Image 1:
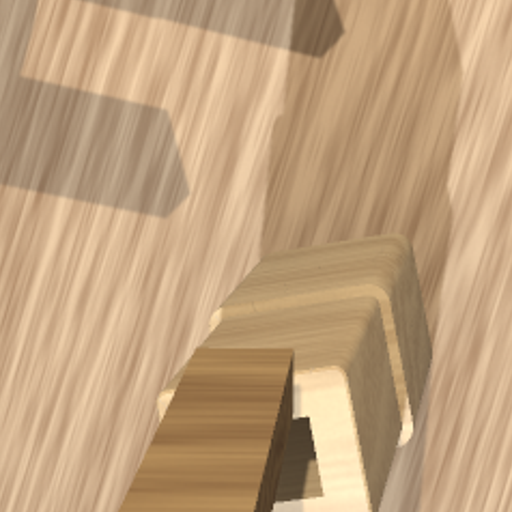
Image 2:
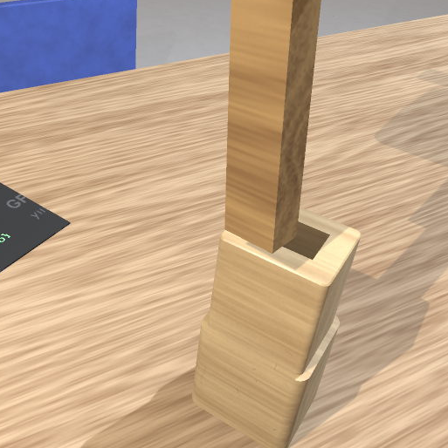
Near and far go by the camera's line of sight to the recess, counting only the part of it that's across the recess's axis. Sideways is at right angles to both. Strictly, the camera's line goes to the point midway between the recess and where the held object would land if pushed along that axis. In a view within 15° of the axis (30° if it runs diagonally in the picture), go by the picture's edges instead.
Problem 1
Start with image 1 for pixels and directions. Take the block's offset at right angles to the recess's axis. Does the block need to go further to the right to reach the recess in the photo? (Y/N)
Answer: Y
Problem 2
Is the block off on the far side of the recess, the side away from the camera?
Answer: No
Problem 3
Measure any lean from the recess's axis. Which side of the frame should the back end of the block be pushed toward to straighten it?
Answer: Left
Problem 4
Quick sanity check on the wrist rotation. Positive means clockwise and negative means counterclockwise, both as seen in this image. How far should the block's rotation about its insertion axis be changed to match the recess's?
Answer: -11.5°
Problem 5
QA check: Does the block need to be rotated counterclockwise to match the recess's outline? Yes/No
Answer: Yes
